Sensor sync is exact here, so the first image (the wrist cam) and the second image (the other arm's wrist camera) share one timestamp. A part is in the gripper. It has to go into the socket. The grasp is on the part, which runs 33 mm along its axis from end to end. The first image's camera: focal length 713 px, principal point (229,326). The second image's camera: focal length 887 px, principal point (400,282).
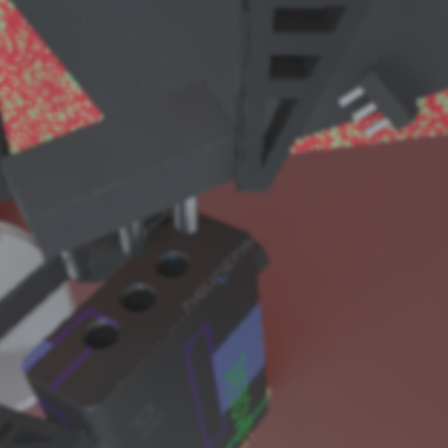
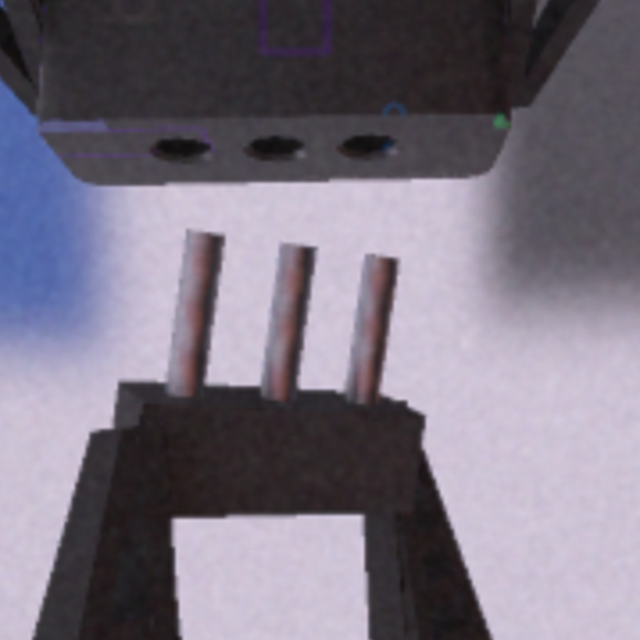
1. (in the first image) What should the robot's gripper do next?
Tilt the part's back end 3.1 degrees to the left and 19.7 degrees further from the camera, pivoting on its leading end. Roll it 26.3 degrees anticlockwise, as seen from its back end. Shift the part 2 mm to the left and 2 mm nearer to the camera. Then push it straight in.

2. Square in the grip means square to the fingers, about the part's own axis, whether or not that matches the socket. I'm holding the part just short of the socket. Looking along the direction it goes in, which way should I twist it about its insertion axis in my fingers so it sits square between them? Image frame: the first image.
Clockwise

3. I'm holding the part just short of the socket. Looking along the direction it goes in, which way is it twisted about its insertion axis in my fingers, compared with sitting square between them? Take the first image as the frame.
Counterclockwise

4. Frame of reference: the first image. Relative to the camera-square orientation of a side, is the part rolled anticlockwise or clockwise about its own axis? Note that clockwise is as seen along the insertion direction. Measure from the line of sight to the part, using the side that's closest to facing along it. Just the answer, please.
Anticlockwise
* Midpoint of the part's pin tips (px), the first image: (134,246)
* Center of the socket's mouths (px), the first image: (138,297)
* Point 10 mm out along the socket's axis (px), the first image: (129,264)
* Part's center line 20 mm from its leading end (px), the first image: (126,190)
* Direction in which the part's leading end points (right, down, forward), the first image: [-0.05, 0.39, 0.92]
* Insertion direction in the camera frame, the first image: [0.09, 0.66, 0.75]
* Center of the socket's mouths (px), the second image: (276,149)
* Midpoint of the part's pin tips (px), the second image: (298,244)
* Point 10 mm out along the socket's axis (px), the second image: (277,223)
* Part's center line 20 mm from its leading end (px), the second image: (276,400)
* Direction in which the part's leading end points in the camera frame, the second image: [0.15, -0.99, -0.05]
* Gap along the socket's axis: 13 mm
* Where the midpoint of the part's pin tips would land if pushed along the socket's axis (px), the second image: (297,149)
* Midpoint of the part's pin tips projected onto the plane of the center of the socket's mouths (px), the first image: (145,290)

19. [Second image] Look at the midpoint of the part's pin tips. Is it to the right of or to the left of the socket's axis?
Right

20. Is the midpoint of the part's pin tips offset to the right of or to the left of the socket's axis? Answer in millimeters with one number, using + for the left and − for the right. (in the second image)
-3
